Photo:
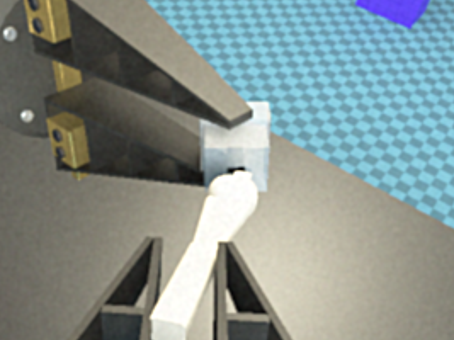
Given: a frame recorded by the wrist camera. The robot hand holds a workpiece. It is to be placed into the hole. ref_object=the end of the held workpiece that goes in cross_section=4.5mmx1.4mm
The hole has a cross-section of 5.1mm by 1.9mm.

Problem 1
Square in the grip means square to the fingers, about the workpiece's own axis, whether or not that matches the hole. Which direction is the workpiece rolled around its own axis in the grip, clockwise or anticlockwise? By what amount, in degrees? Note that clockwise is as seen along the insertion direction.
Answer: Can't tell exactly from this view: probably between 26° clockwise and 5° anticlockwise. I'd look again from closer, or from another side.
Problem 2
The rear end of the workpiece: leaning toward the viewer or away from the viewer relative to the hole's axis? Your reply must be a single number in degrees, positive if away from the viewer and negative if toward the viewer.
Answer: -16
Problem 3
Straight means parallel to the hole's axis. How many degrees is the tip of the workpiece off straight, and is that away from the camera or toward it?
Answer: 16°, away from the camera
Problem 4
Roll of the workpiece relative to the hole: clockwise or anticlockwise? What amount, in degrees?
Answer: Unclear from this view: probably between 28° clockwise and 4° anticlockwise. I'd look again from closer, or from another side.
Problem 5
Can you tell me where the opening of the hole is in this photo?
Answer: (236, 170)
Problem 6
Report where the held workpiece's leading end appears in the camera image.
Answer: (243, 174)
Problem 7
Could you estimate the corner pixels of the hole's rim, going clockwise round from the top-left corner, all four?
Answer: (227, 167), (244, 167), (244, 172), (227, 173)
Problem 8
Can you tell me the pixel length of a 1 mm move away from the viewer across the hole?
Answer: 2.8
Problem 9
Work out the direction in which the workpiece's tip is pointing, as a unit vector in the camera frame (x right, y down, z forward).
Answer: [0.25, -0.40, 0.88]
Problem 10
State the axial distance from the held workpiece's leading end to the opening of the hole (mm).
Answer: 3.1
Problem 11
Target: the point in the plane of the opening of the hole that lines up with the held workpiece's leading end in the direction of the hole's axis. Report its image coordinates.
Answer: (243, 168)
